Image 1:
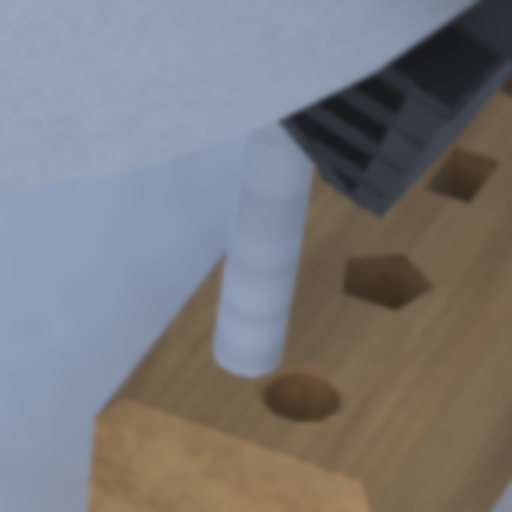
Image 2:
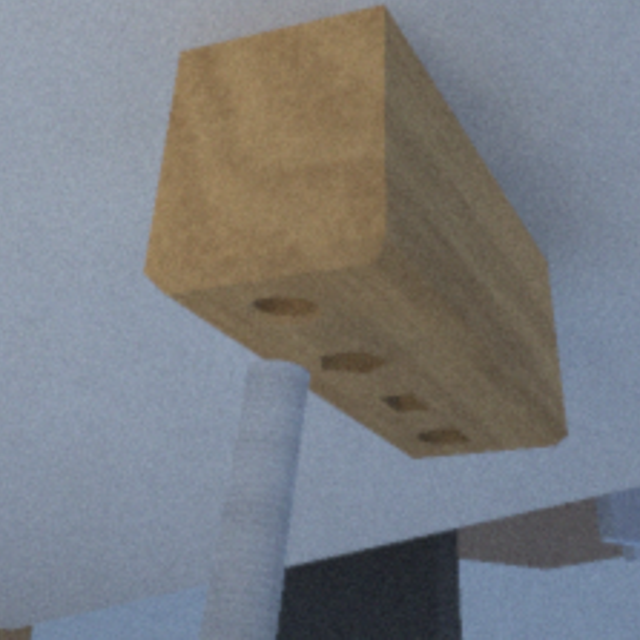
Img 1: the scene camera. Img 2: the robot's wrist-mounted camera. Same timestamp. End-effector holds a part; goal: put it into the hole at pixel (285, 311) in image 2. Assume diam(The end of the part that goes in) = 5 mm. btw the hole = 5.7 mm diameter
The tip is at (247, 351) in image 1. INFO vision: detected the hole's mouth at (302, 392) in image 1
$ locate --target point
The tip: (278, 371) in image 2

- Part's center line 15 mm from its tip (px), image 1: (271, 199)
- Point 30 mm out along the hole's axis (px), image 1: (342, 61)
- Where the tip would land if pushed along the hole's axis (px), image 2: (284, 284)
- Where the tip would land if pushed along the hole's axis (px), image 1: (240, 423)

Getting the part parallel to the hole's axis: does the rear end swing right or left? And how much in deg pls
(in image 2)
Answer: 5° right

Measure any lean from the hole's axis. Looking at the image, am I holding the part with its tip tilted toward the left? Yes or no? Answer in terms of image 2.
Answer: No

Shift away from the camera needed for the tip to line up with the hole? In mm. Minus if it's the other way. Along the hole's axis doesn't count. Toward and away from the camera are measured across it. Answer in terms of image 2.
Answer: +6.1

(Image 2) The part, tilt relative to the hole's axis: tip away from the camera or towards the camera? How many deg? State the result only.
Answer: 2° away

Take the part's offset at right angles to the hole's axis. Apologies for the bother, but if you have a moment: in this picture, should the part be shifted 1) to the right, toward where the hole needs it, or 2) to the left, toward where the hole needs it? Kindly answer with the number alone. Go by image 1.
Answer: 1

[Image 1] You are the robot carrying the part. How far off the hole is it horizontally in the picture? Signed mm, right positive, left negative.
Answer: -4.3 mm
